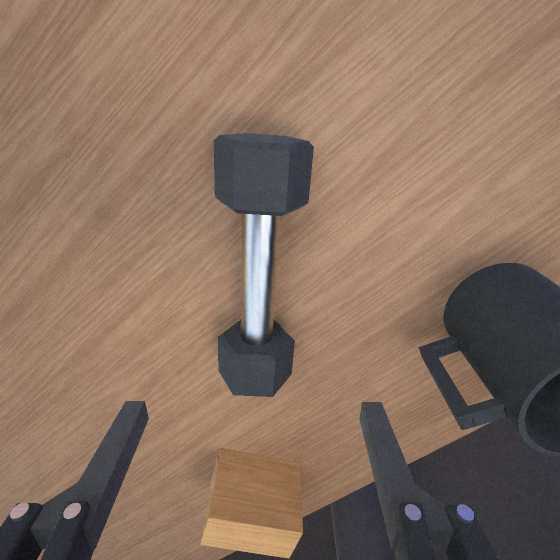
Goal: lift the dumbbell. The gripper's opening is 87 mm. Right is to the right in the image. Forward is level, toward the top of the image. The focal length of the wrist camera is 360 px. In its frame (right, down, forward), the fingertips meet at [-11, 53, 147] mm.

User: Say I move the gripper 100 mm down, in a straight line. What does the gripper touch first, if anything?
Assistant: Nothing

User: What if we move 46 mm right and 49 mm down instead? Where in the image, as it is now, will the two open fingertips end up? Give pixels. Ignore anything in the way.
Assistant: [263, 338] and [428, 339]

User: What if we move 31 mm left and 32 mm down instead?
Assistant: [105, 359] and [284, 360]

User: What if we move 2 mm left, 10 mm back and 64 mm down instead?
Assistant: [183, 337] and [334, 338]
